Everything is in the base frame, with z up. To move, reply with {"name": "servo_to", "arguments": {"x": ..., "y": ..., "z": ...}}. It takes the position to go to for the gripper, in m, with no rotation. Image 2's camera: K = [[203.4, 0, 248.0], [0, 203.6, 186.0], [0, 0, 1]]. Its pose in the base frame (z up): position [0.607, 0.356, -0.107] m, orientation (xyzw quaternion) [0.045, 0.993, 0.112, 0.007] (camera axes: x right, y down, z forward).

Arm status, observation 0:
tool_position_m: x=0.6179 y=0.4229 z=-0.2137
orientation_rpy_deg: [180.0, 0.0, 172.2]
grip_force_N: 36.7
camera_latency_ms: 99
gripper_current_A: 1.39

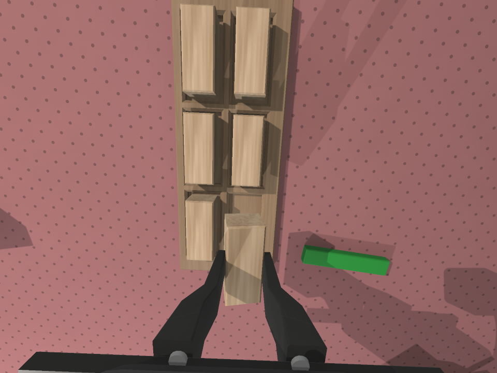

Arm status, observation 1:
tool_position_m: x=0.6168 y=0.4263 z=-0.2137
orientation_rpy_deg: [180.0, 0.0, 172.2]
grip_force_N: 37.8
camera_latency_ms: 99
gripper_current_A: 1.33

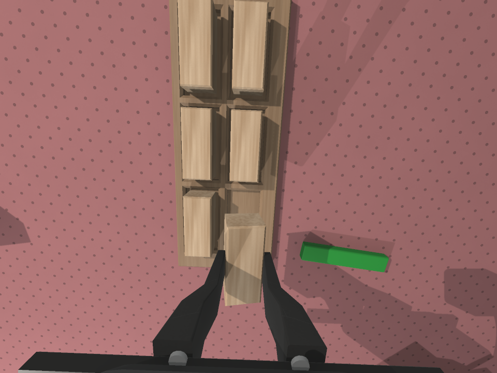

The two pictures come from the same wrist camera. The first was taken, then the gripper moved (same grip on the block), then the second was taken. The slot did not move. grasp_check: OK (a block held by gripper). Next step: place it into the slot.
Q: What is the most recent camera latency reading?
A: 99 ms
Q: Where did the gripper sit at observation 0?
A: x=0.6179 y=0.4229 z=-0.2137
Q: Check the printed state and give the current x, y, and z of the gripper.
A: x=0.6168 y=0.4263 z=-0.2137
